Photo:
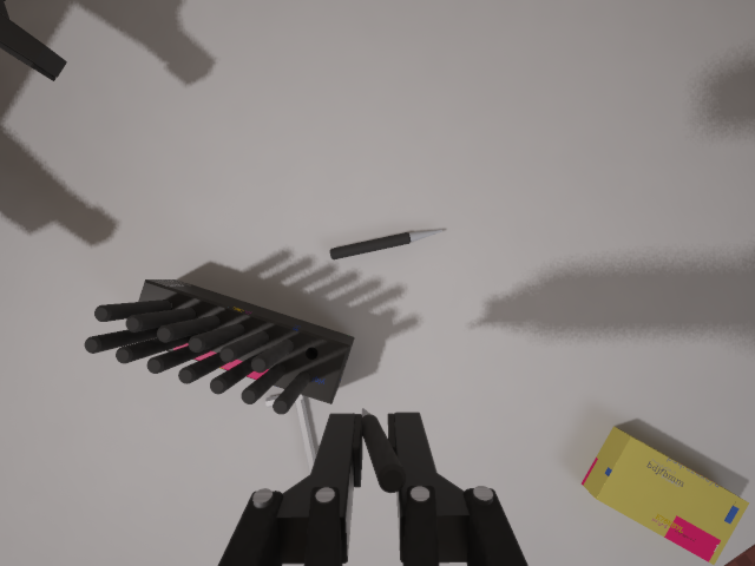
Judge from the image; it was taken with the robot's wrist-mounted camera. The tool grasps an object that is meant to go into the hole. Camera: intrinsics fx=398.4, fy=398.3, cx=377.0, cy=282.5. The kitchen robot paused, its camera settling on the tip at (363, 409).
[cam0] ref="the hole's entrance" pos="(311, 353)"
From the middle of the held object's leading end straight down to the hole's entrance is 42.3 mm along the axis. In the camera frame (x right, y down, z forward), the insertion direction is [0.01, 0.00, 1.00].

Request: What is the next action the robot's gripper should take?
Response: Swing the object's rear end 9° left and 4° down in the image, pivoting on its tip. Shift the object 28.0 mm left and 14.9 mm up in the image. Then push it straight in.
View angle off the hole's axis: 14°
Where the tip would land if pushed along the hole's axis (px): (366, 382)
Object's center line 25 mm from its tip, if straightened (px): (359, 433)
